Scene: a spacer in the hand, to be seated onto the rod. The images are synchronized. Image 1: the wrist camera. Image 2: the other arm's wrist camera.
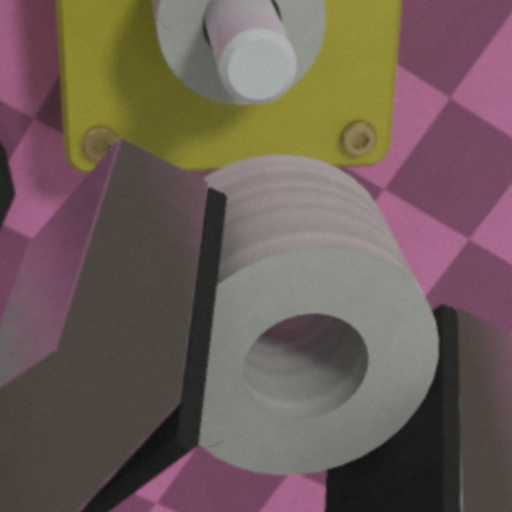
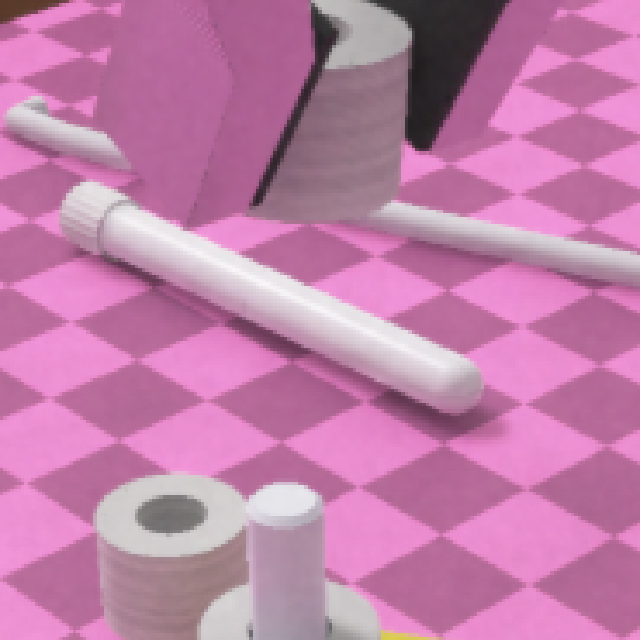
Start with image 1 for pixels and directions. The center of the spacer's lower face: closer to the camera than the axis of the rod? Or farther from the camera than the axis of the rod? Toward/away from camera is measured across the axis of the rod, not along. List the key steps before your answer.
Image 1: leading end at [269, 264], rod at [259, 69]
Image 2: leading end at [295, 180], rod at [284, 499]
Let g be the gap along the axis, d the offset away from image 1's camera, and s the offset to the right in image 1
s ≈ -5.2 mm
In image 1 it looks 16.9 mm out along the axis: 0.34 g + 0.94 d + 0.05 s = 16.9
In image 2 it looks 34.3 mm out along the axis: 0.84 g + 0.54 s = 34.3
Solving: g = 44.2 mm, d = 2.3 mm
So: farther

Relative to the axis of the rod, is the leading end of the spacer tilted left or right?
left

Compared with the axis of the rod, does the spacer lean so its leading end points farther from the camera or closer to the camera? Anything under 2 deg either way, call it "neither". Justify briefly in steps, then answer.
If it were straight, the spacer would be seen about 28° from end-on
It's seen about 32° from end-on
Its tail end leans 32 - 28 = 4° farther from the camera, so its leading end points closer to the camera
So: closer

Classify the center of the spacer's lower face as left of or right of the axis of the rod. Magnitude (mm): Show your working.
Leading end at [269, 264], rod at [259, 69]
Gap along the axis ≈ 44.2 mm
Pushed straight on, it lands at [223, 101]
Its miss has a component of 43.2 px left
Scale that way ≈ 8.25 px/mm
Offset = 43.2 / 8.25 = 5.2 mm
So: left, 5.2 mm
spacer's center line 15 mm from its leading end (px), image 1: [301, 354]
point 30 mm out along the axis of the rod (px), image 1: [294, 165]
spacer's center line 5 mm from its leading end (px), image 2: [297, 137]
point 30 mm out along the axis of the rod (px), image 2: [276, 277]
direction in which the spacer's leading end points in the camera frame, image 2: [-0.07, 0.82, 0.57]
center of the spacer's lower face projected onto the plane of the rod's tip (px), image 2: [305, 522]

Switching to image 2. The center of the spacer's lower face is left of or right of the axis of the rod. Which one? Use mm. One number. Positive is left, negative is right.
-2.4
